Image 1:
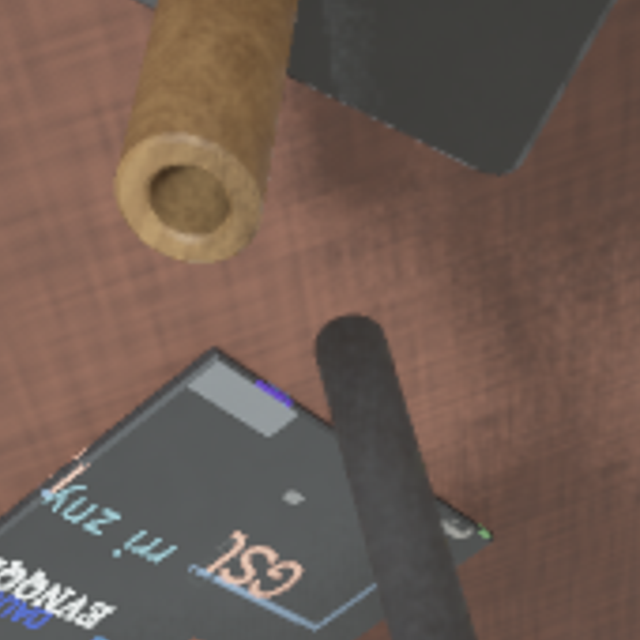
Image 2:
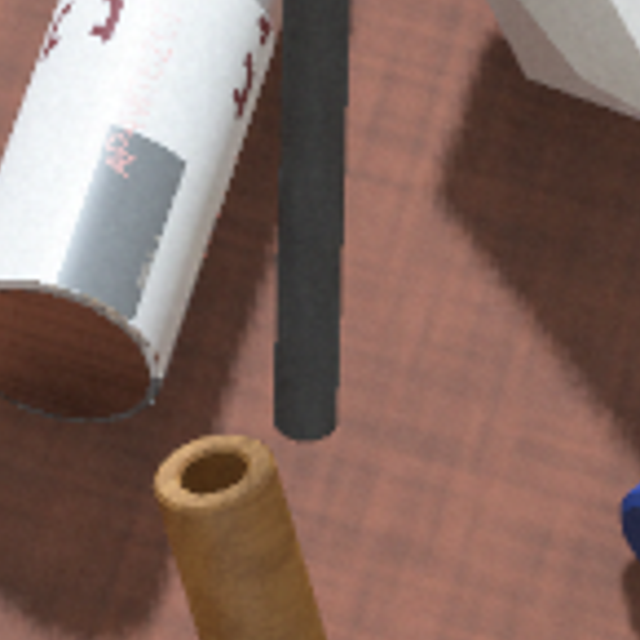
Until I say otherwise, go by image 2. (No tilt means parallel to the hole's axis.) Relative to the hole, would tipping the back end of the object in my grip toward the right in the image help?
No
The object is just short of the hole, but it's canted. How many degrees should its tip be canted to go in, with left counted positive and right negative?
-14°
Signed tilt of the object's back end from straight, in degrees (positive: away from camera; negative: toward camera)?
-6°
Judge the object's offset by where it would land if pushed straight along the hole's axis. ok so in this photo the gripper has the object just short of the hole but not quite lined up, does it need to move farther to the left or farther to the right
farther to the left
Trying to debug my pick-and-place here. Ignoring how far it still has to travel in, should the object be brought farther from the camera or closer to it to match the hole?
Farther
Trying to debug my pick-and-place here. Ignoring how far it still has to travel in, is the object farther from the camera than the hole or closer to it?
Closer
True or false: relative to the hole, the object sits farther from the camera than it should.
False
